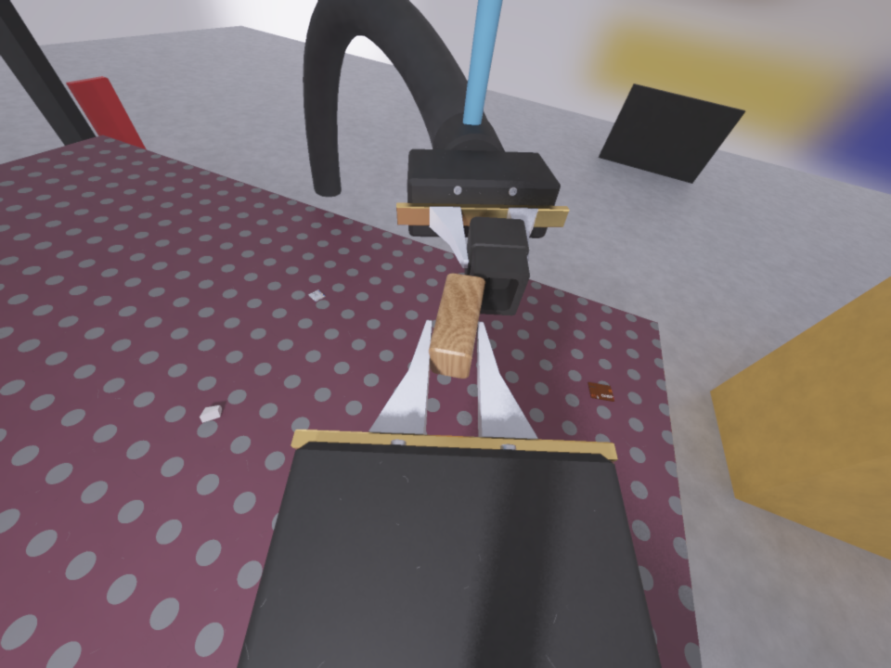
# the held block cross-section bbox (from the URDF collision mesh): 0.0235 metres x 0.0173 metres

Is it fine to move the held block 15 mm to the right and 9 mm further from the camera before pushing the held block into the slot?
Not yet. Tilt the held block's rear end 10 deg to the right, pivoting on its tip. Roll it 2 deg clockwise, as seen from its rear end. Then make that move, and push it straight in.
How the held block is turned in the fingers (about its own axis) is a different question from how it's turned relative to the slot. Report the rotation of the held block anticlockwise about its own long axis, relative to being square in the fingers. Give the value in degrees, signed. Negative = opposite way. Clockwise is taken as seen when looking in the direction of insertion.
0
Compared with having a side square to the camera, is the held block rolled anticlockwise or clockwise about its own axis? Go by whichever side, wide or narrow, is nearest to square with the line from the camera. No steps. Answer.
anticlockwise
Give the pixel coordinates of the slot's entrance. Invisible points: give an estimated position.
(496, 295)
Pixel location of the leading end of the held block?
(464, 290)
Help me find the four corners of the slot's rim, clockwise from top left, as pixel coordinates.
(482, 277), (520, 279), (509, 311), (475, 309)
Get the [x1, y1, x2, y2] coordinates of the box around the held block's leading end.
[448, 272, 483, 306]
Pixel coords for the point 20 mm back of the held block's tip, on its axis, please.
(457, 325)
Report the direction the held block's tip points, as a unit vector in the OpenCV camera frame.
[0.20, -0.84, 0.50]
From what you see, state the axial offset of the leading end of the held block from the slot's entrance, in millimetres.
4
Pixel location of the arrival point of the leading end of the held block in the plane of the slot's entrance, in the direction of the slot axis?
(464, 284)
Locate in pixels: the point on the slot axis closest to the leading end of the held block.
(496, 300)
